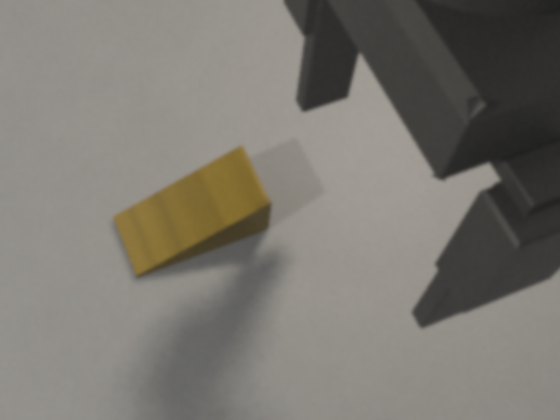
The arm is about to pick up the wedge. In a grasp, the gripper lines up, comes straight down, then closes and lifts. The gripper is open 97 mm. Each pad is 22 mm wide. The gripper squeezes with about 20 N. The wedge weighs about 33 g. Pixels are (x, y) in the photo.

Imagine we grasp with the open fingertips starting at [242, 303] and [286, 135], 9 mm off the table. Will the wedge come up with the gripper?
No
